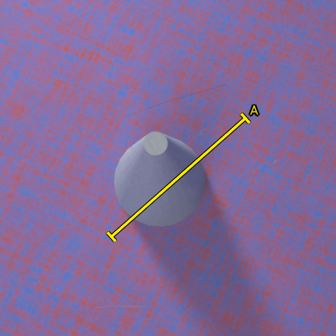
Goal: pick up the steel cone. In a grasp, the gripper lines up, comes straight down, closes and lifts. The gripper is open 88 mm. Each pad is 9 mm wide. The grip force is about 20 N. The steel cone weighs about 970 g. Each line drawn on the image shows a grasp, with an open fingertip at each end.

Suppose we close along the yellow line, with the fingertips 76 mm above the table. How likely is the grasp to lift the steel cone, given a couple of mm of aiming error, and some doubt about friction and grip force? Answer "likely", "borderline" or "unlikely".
unlikely
